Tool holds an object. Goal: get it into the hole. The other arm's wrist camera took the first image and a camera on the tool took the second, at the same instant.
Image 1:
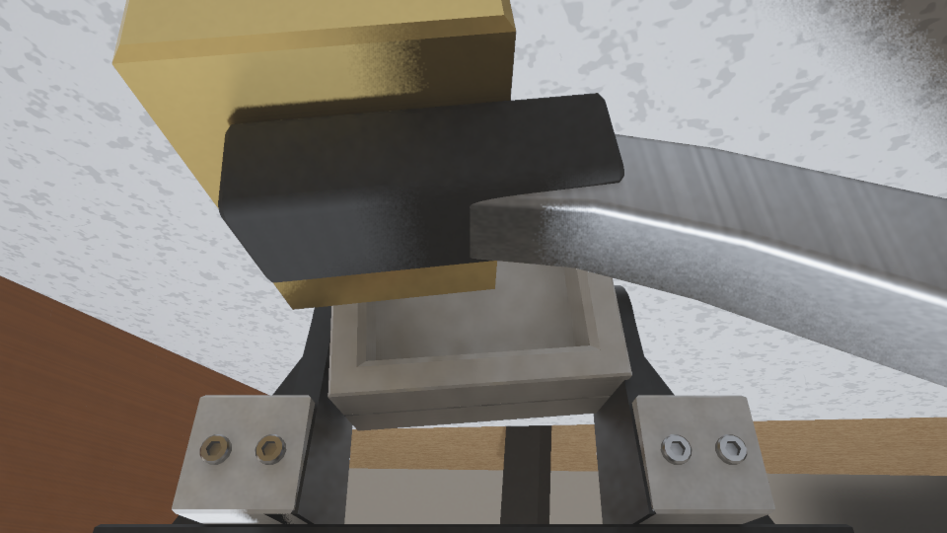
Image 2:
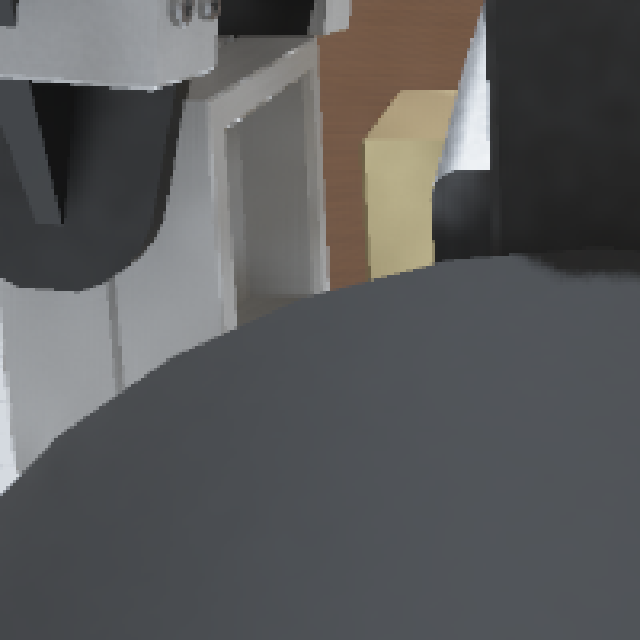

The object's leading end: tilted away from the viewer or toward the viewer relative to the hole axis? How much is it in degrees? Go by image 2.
0°
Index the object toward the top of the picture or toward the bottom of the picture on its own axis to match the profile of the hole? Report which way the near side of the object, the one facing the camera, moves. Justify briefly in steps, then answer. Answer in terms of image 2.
Across its leading end, its midline runs from (379, 117) to (387, 283)
Matched to the hole, that would run from (379, 116) to (386, 284)
So it's rolled about 2° toward the bottom of the picture
Answer: Up
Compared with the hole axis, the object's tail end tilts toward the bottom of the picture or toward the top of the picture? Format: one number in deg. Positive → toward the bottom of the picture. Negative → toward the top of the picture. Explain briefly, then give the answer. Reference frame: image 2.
Leading end at (383, 202)
10 mm back along its center line: (447, 201)
If it were straight, that would be at (447, 201)
The difference has a component of 0.2 px toward the top of the picture
At about 6.48 px/mm, that's 0.2 / 6.48 = 0.0 mm
Its tail end leans asin(0.0 / 10) = 0° that way
Answer: 0
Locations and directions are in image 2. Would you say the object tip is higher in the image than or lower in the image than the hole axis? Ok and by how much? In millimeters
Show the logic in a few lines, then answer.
Leading end at (383, 202), hole at (281, 226)
Gap along the axis ≈ 12.2 mm
Pushed straight in, it lands at (305, 202)
Its miss has a component of 24.5 px toward the top of the picture
Scale that way ≈ 6.75 px/mm
Offset = 24.5 / 6.75 = 3.6 mm
Answer: 3.6 mm higher
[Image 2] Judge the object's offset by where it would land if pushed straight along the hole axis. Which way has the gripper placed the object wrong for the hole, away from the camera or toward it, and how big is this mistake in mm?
Away from the camera, 12.0 mm.
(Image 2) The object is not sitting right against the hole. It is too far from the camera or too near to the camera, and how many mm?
Too far from the camera, by 12.0 mm.
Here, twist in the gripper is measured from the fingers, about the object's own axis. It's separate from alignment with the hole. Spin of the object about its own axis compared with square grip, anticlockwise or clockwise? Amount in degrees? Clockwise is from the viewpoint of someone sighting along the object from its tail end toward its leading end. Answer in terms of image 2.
0°
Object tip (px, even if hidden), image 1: (390, 216)
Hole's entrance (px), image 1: (470, 250)
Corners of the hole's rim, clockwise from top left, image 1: (366, 171), (559, 160), (591, 342), (364, 358)
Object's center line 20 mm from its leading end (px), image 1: (370, 131)
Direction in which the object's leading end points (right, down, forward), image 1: [0.00, 0.45, 0.89]
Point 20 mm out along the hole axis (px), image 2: (419, 226)
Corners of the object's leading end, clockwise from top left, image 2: (395, 95), (402, 249), (369, 323), (359, 143)
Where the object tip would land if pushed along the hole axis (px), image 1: (399, 253)
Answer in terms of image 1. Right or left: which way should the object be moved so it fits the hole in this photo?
right
